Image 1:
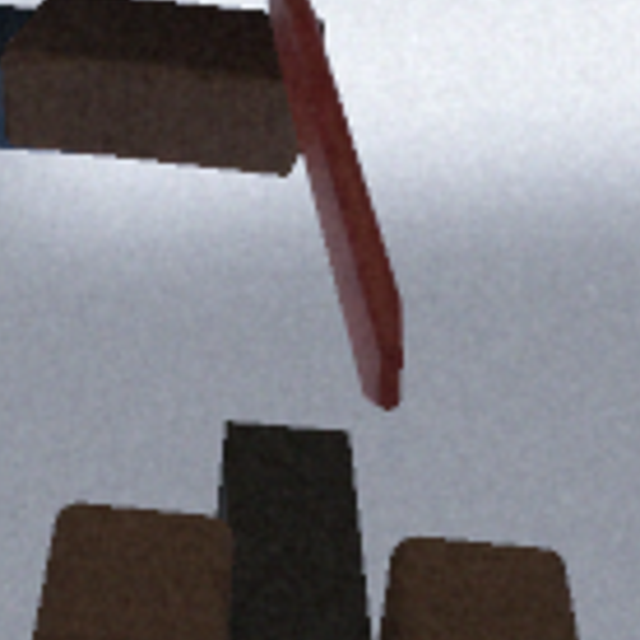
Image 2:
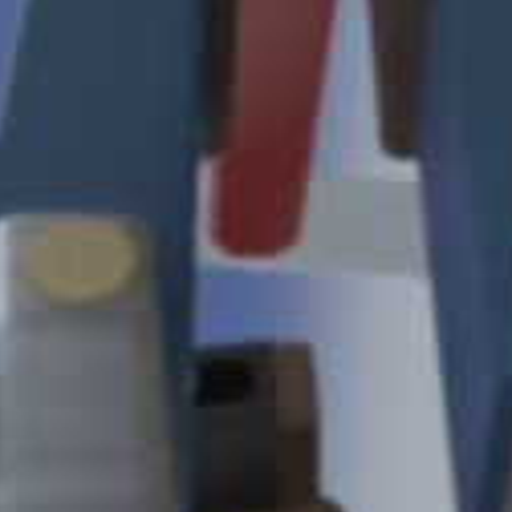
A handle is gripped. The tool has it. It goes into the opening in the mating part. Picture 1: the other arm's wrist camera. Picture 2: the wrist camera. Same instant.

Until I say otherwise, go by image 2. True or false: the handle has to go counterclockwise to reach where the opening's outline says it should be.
True.
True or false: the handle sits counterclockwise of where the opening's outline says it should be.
False.
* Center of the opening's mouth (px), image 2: x=199, y=384
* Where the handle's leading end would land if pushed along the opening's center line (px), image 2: x=254, y=304
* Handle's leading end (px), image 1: x=390, y=377
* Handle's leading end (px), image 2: x=252, y=249
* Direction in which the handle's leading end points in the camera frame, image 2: [-0.09, 0.62, 0.78]
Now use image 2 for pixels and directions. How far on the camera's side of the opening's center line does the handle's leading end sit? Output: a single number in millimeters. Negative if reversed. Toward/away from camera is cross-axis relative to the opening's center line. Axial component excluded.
-8.2
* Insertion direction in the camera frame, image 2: [-0.02, 0.68, 0.73]
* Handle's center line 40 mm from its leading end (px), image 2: x=274, y=40
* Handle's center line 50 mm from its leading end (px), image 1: x=313, y=99
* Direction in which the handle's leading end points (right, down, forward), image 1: [0.14, 0.60, -0.78]
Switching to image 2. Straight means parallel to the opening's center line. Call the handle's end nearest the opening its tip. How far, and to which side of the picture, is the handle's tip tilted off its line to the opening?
3.3° to the left
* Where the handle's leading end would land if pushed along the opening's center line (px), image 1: x=401, y=450
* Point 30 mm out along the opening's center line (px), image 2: x=186, y=230
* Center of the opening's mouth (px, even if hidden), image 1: x=276, y=519
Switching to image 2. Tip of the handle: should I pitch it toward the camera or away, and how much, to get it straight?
Toward, 4.7°
